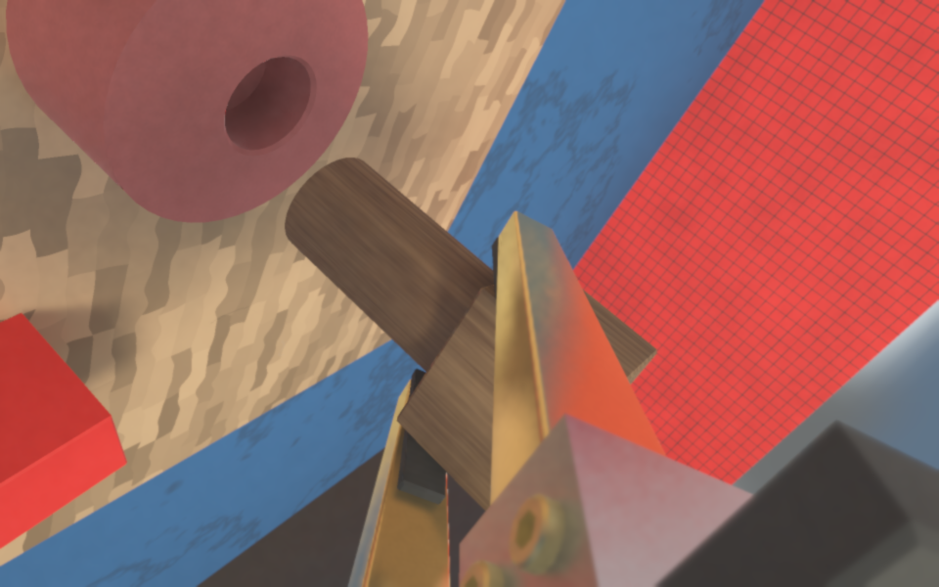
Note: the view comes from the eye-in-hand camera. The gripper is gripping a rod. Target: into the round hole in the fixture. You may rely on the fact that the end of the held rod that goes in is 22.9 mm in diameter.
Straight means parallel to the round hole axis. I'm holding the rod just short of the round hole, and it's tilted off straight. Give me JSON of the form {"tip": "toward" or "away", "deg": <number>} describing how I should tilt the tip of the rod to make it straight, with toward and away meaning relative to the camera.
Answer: {"tip": "toward", "deg": 3}
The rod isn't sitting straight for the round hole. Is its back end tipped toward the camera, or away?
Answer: Toward
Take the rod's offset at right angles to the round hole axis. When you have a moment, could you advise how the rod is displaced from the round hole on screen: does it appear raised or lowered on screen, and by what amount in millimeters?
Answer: Lowered, 8 mm
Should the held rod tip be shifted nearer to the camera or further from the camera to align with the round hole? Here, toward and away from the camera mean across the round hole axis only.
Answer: Further
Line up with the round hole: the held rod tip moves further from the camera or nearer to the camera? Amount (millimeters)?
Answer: Further, 2 mm
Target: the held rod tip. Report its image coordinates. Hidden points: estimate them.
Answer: x=330, y=204
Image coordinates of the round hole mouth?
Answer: x=272, y=107
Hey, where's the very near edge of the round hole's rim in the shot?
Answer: x=244, y=81
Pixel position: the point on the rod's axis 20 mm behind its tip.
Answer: x=395, y=262
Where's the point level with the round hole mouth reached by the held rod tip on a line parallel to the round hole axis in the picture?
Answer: x=244, y=130
